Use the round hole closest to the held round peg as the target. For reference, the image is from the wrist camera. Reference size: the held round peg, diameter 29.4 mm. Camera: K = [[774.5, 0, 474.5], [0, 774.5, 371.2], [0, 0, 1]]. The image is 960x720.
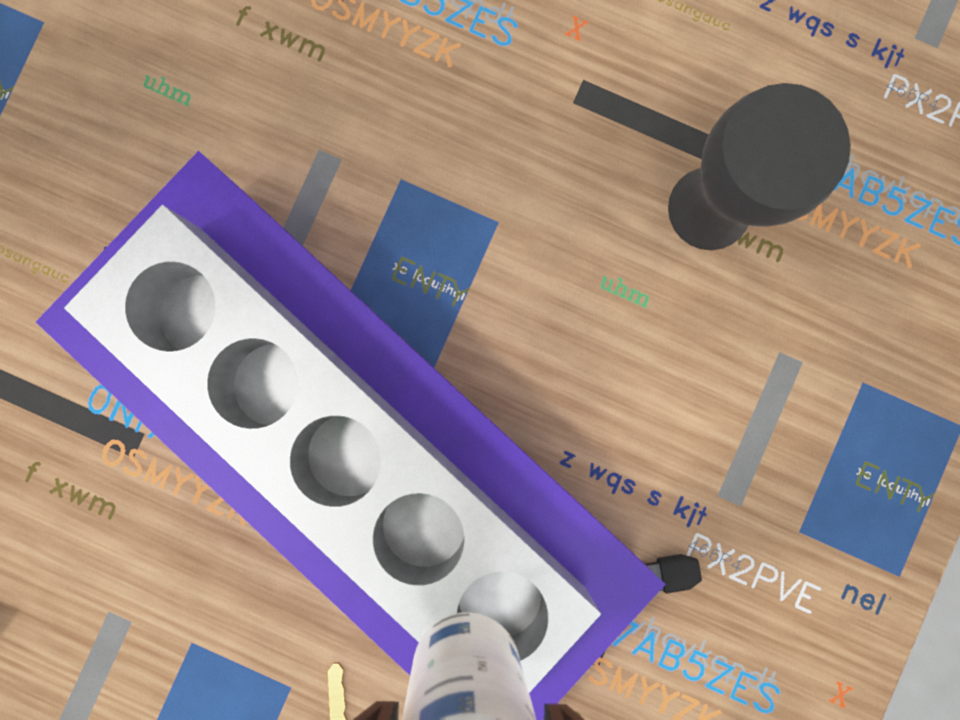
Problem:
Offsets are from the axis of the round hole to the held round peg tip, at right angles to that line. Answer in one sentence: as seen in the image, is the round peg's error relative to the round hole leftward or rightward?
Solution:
Its error is leftward.

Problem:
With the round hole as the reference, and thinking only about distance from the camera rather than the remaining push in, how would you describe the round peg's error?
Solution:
Further from the camera than the target

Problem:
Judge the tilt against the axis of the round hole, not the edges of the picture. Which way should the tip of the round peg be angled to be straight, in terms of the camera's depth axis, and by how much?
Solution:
Toward the camera, 2°
